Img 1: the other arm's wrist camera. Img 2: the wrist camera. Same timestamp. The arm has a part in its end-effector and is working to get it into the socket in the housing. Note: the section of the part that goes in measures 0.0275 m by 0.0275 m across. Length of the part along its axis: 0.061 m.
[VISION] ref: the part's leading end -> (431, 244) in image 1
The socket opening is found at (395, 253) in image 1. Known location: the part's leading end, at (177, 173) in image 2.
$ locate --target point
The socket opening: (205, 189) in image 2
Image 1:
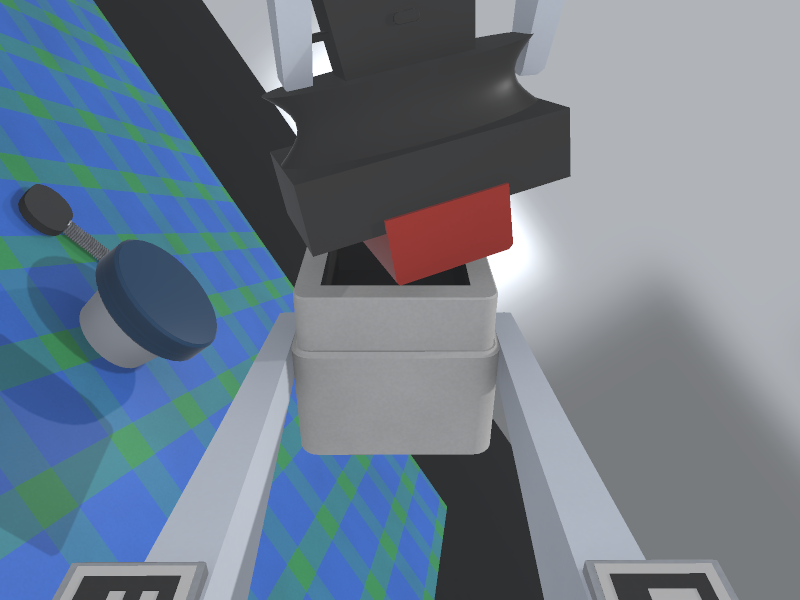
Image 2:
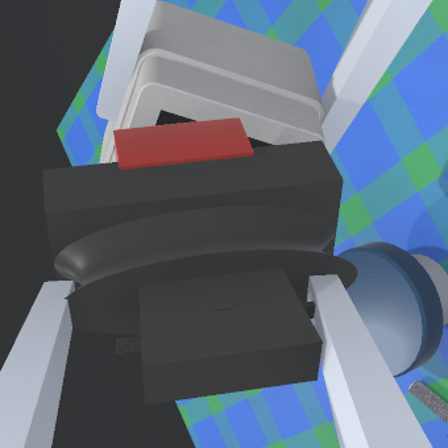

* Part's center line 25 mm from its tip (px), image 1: (416, 139)
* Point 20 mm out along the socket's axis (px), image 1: (395, 173)
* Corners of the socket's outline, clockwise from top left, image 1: (336, 228), (454, 228), (466, 283), (324, 283)
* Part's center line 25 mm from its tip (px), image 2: (196, 242)
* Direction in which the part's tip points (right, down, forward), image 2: [-0.17, -0.65, 0.74]
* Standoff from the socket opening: 4.4 mm
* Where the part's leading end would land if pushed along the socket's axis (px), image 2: (178, 163)
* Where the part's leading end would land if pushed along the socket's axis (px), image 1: (431, 261)
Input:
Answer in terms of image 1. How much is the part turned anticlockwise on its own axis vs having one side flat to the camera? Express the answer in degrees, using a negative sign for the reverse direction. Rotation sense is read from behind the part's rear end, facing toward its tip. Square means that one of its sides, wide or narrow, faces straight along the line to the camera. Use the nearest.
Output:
19
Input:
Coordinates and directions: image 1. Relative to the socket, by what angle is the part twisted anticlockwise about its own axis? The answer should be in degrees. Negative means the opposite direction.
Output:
20
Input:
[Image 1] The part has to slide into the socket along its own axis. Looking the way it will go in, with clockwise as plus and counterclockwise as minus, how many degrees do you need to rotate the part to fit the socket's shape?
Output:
+20°
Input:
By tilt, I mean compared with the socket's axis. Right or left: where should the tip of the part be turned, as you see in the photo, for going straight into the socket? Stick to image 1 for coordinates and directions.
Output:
left
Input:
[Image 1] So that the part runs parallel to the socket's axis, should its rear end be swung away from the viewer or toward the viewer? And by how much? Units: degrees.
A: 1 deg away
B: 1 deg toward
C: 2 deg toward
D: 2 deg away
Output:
D
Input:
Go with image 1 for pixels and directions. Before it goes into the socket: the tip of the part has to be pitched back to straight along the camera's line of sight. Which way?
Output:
Toward the lens
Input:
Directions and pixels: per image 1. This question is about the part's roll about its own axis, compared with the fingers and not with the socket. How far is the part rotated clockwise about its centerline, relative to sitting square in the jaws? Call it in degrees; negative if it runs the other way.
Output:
0
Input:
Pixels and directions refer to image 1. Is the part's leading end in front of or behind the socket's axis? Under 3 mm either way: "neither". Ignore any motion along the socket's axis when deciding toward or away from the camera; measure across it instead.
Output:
In front
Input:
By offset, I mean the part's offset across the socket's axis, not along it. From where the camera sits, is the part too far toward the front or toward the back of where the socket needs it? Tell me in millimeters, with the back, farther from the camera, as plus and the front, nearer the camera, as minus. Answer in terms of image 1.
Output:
-4.3 mm
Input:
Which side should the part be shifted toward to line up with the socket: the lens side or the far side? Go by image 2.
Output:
the far side
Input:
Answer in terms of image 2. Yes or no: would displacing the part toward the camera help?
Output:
No
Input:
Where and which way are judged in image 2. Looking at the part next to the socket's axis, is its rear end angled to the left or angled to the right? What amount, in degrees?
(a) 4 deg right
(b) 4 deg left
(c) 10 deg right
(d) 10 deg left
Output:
c
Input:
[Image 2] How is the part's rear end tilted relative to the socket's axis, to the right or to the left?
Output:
Right
